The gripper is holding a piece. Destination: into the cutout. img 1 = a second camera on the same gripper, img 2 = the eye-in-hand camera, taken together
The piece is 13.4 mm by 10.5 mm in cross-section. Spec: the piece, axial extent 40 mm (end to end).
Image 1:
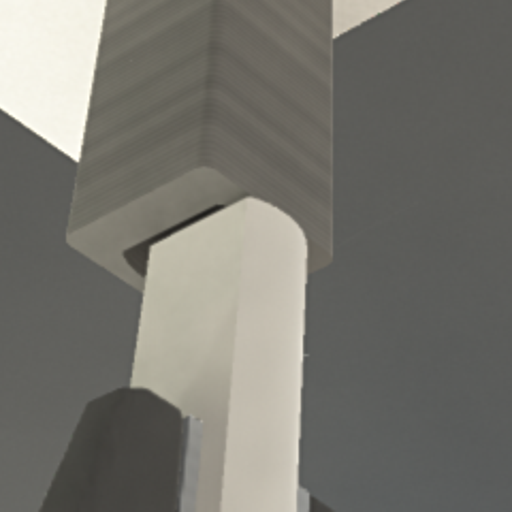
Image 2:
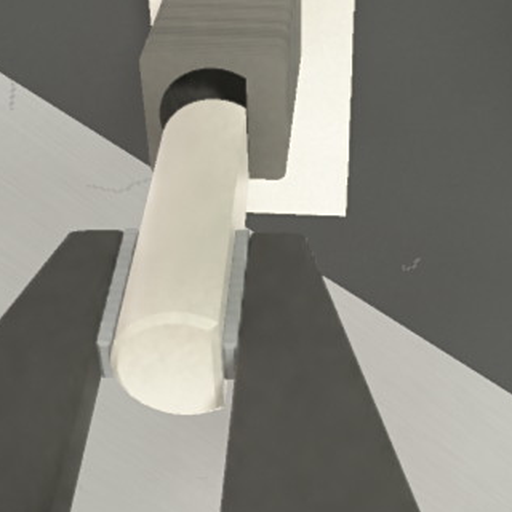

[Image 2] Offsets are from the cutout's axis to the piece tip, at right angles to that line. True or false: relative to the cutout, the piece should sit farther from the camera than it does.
False
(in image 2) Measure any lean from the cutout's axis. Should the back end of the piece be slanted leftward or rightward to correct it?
It should be slanted leftward.
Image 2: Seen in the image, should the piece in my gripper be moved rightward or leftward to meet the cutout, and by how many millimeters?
Leftward, 0.9 mm
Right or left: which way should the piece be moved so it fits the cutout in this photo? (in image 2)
left
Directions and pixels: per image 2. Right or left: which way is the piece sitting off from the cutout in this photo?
right
